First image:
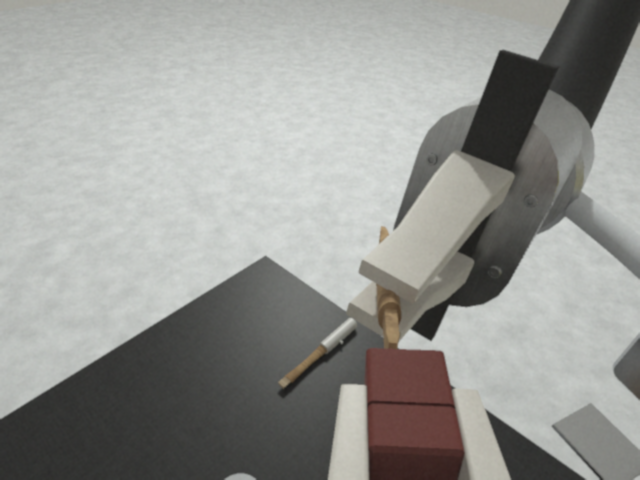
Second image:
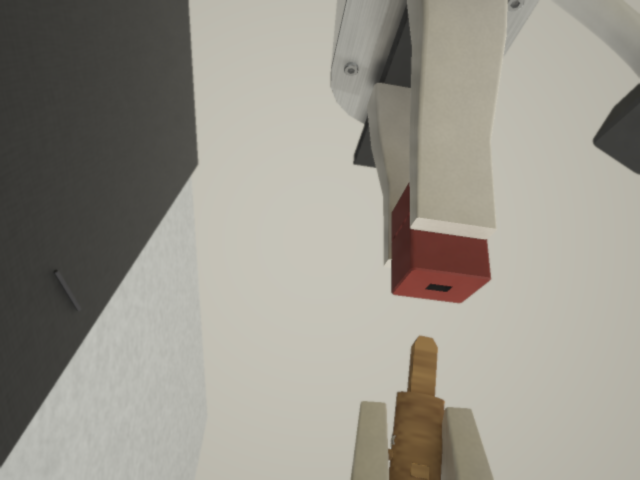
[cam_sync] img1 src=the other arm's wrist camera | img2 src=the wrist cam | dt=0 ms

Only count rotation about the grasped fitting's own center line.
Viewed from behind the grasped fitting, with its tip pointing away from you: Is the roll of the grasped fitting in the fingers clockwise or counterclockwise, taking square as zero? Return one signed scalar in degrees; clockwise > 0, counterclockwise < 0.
+9
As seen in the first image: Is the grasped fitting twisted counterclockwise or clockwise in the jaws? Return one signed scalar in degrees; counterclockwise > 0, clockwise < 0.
+9
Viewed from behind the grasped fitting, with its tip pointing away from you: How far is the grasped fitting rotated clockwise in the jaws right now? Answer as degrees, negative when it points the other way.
+9
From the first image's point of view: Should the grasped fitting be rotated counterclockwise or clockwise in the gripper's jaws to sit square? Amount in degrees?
clockwise, 9 degrees
